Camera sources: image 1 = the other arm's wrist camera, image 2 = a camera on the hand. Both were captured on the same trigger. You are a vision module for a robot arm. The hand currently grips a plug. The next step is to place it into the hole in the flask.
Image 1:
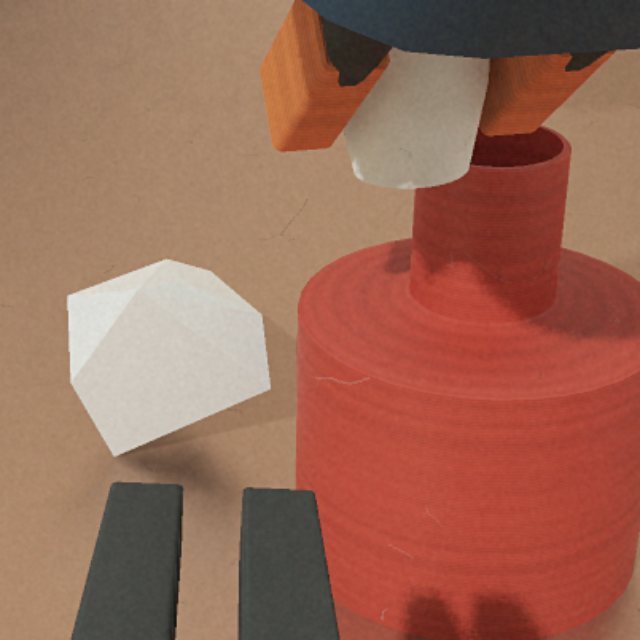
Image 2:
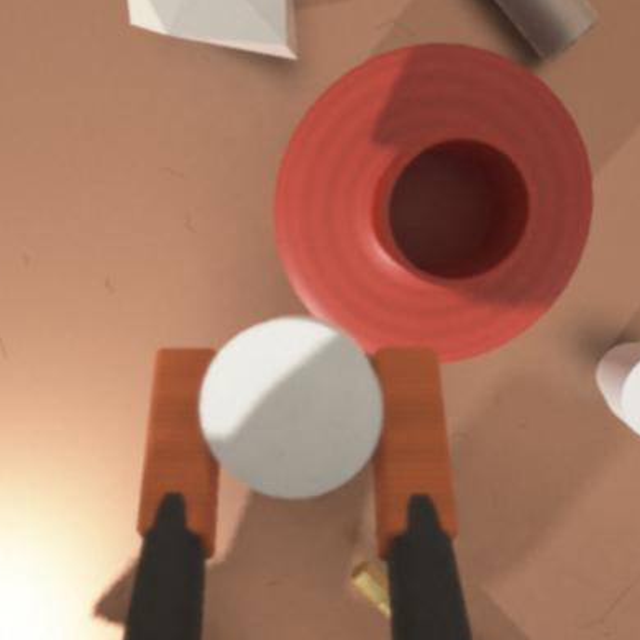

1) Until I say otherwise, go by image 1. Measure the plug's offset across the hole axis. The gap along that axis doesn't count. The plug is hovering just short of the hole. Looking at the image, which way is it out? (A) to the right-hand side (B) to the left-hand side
B
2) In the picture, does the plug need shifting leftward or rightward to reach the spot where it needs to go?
It needs shifting rightward.
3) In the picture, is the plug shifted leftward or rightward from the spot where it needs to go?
It's shifted leftward.
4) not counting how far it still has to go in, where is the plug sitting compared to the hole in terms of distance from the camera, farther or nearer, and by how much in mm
nearer, 33 mm
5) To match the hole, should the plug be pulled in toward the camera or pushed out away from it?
Pushed out
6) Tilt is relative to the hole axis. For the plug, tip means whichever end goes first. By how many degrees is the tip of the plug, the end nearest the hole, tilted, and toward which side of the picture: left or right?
4° to the right
